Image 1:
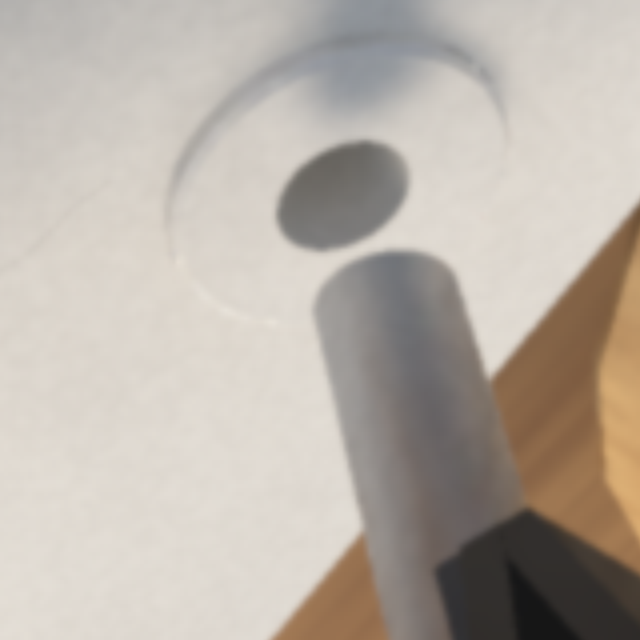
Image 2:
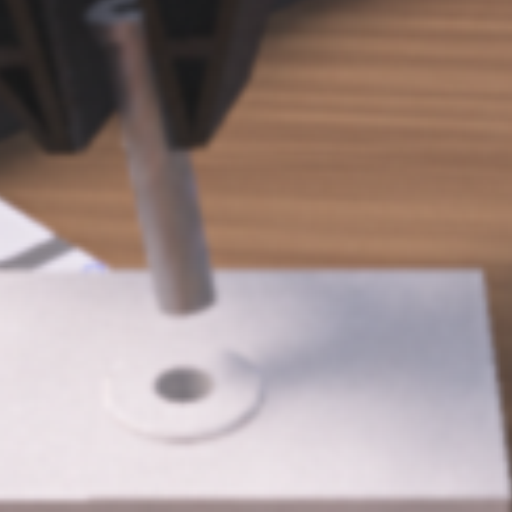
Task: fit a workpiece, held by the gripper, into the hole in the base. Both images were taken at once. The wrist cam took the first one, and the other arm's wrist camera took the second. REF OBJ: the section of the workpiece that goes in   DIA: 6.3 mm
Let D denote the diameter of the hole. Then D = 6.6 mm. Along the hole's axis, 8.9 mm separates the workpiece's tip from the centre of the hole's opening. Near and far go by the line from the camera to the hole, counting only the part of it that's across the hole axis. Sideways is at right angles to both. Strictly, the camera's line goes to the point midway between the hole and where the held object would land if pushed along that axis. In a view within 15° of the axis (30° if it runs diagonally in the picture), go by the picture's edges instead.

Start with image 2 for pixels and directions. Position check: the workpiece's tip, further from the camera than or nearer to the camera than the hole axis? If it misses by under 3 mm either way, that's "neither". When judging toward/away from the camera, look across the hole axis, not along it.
neither
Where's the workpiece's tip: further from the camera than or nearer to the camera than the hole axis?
Further
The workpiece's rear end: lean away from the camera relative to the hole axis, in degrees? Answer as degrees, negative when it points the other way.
8
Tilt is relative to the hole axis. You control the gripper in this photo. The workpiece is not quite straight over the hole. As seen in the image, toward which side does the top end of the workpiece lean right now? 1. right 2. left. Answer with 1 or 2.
2
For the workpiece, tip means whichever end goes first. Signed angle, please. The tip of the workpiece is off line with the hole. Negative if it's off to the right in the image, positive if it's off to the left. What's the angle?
-8°
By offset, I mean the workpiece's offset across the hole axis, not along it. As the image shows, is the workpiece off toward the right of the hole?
Yes
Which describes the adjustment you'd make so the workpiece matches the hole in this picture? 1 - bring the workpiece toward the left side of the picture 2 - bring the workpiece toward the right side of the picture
1
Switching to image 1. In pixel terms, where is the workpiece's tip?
(385, 301)
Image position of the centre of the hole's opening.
(343, 197)
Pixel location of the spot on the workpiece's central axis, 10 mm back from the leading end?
(433, 479)
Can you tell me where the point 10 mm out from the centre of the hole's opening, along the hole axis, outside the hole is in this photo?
(427, 336)
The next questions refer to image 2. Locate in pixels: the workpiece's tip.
(187, 302)
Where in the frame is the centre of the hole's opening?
(184, 385)
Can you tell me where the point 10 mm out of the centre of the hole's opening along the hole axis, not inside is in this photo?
(180, 306)
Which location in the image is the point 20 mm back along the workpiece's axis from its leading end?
(152, 121)
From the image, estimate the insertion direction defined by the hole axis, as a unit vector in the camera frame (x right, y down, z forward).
[-0.02, 0.77, 0.64]
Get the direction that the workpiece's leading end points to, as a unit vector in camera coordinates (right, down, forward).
[0.13, 0.84, 0.52]
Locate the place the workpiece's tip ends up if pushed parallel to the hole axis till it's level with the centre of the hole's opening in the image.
(190, 372)
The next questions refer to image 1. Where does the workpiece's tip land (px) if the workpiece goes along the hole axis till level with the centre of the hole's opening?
(312, 177)
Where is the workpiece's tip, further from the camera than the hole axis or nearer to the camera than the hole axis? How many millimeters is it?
2 mm nearer
